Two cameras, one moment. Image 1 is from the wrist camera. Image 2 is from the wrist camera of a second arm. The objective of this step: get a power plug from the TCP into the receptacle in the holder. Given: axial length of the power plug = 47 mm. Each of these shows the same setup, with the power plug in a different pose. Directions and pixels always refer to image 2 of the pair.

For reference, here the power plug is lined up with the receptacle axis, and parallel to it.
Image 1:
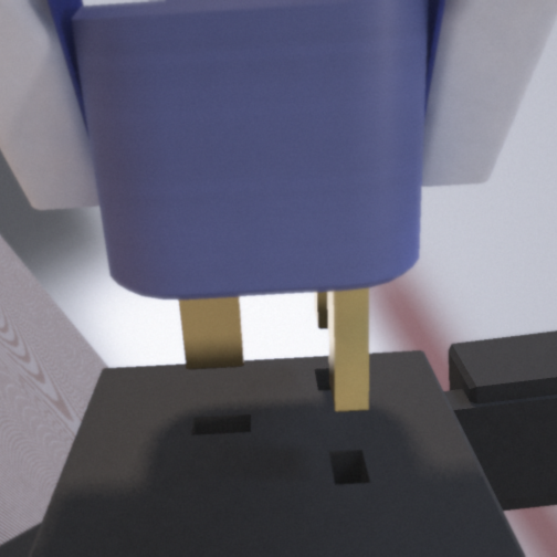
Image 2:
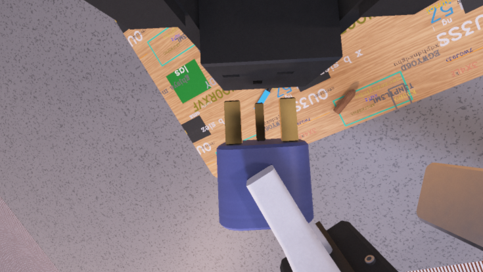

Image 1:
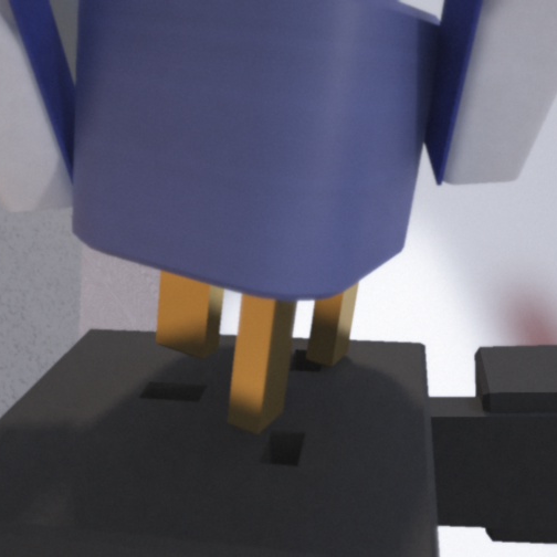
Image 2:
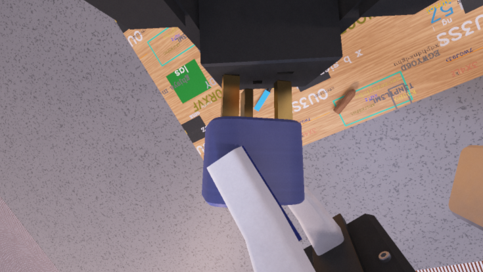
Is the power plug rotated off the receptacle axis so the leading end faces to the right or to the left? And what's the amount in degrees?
Right, 3 degrees
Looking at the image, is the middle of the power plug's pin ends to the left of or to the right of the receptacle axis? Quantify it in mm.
Left, 3.1 mm
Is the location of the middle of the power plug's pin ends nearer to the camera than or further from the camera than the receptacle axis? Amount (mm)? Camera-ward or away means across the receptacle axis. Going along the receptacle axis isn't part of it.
Nearer, 0.3 mm
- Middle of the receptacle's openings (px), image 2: (257, 79)
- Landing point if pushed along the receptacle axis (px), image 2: (250, 79)

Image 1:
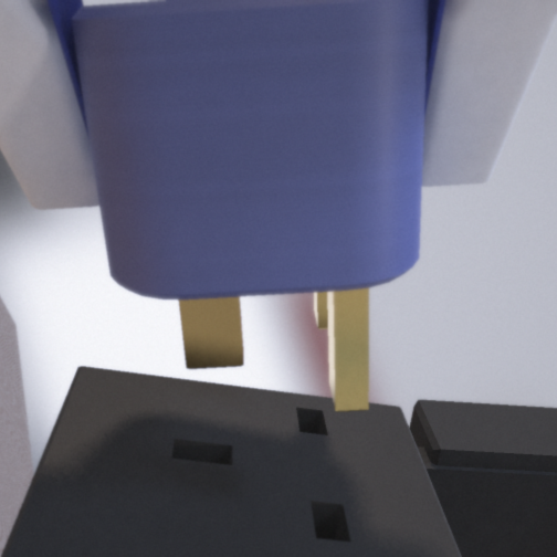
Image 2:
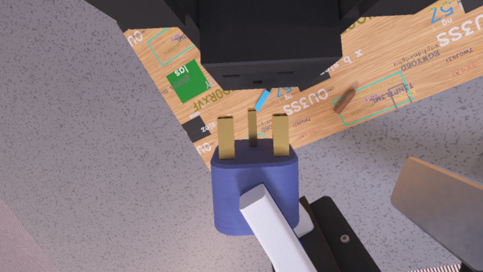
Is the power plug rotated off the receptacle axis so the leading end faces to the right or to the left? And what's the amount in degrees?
Right, 1 degree
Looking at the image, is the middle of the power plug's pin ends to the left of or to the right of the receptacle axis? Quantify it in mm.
Left, 3.3 mm
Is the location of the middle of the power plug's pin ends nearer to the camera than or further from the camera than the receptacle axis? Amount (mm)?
Further, 0.2 mm
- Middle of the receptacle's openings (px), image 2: (257, 79)
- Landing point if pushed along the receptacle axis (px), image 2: (250, 79)

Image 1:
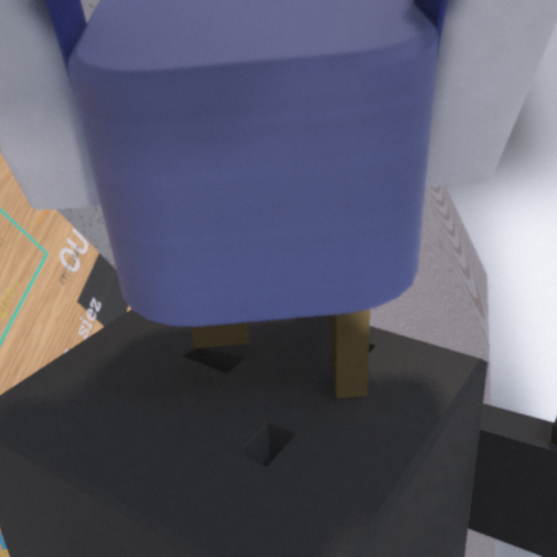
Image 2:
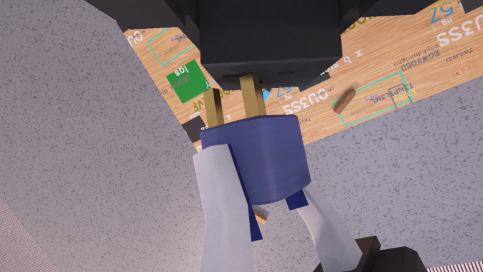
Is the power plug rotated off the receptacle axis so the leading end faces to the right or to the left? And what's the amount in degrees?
Left, 7 degrees
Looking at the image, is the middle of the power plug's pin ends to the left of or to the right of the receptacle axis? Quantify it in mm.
Left, 6.7 mm
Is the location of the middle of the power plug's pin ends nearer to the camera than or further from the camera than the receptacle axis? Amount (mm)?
Further, 1.6 mm
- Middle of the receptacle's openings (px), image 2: (257, 79)
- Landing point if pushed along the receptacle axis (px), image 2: (242, 80)

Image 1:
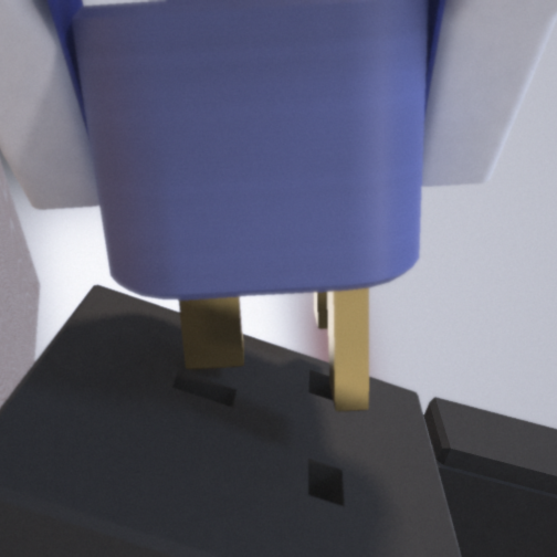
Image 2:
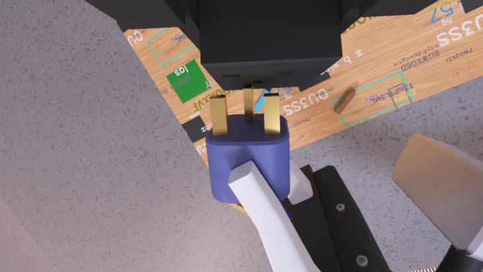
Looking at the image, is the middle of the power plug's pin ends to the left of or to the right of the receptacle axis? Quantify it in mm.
Left, 5.3 mm
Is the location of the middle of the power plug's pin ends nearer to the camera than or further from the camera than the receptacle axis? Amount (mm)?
Further, 0.2 mm
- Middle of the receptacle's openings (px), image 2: (257, 79)
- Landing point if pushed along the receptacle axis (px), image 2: (245, 79)

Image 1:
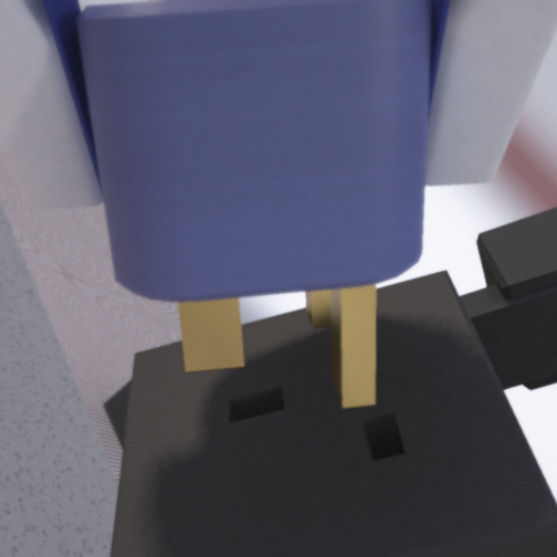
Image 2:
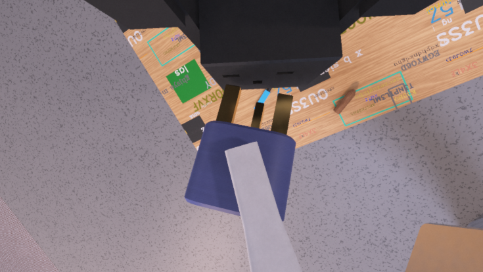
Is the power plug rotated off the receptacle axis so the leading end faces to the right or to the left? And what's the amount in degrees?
Right, 15 degrees
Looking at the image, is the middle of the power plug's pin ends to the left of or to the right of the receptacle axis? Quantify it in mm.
Right, 0.6 mm
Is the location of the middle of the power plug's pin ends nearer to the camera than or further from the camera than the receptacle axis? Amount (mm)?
Further, 3.0 mm
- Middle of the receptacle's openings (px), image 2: (257, 79)
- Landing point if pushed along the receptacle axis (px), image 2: (259, 80)
